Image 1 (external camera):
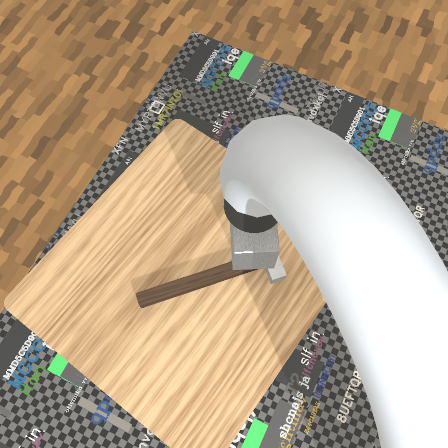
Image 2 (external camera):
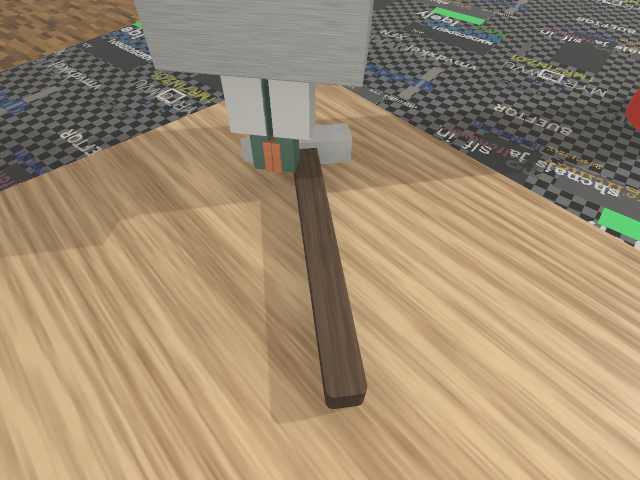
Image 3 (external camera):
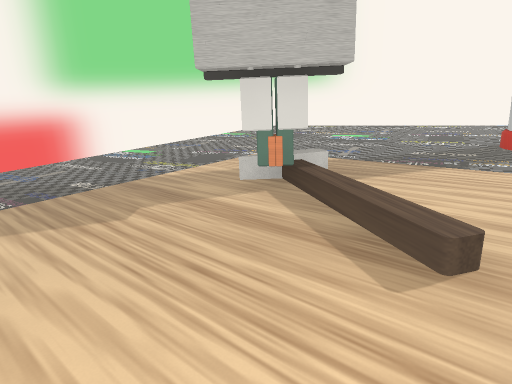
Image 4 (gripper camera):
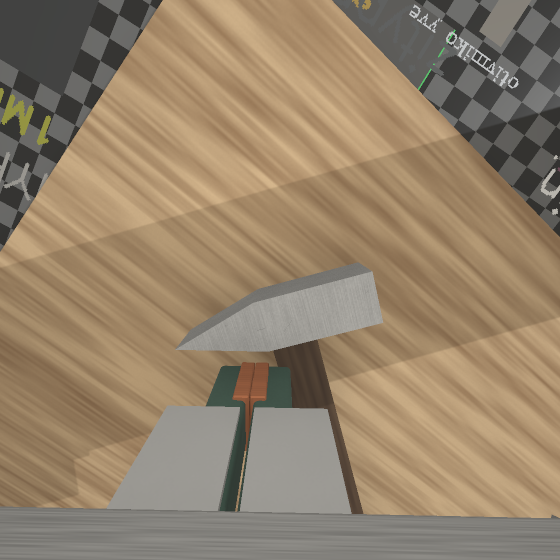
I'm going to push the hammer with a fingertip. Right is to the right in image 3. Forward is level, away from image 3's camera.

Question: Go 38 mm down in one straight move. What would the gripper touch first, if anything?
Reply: The hammer
